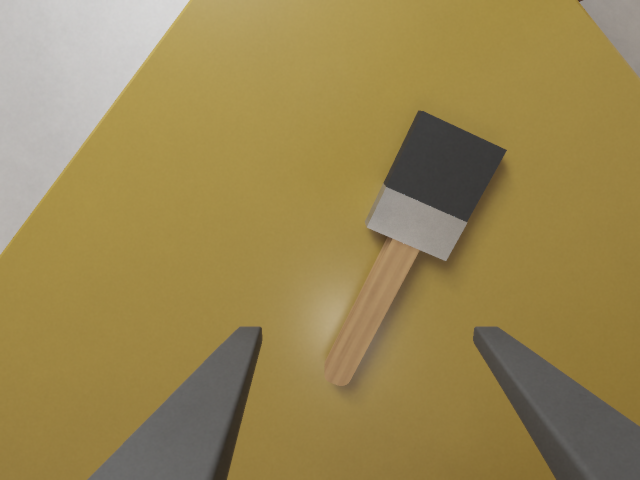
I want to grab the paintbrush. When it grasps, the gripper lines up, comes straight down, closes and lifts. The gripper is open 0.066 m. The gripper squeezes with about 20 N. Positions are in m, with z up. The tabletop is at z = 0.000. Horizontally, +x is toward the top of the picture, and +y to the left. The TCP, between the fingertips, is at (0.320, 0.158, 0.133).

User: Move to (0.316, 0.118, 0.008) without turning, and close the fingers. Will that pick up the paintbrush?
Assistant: Yes.

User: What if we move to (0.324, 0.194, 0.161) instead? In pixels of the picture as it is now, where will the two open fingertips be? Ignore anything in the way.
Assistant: (101, 372) and (367, 373)

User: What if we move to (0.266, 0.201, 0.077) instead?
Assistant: (194, 373) and (332, 374)

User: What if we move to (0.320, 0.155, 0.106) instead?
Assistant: (281, 296) and (458, 296)

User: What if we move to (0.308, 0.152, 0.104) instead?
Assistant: (289, 322) and (460, 322)

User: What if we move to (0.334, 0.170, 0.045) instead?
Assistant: (262, 218) and (394, 218)

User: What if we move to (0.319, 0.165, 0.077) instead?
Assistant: (265, 271) and (415, 271)

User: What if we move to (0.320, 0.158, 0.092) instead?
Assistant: (276, 282) and (439, 282)
